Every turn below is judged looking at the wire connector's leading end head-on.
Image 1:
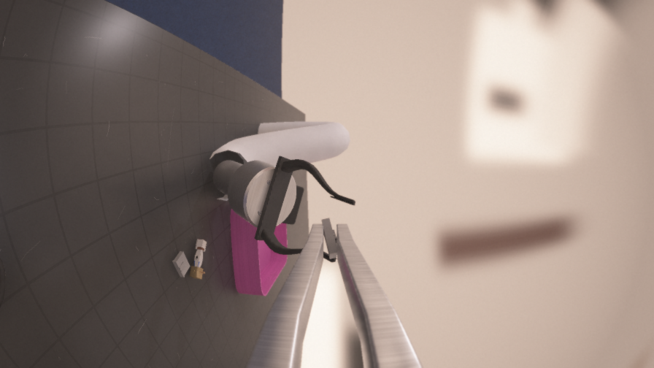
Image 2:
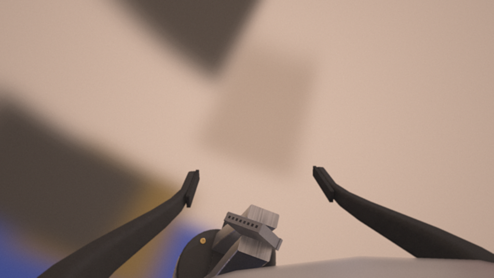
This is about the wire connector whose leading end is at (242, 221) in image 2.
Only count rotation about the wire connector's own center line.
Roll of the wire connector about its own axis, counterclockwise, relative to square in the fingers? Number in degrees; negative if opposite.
-13

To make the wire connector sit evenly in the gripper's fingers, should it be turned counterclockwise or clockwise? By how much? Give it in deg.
counterclockwise, 13 degrees
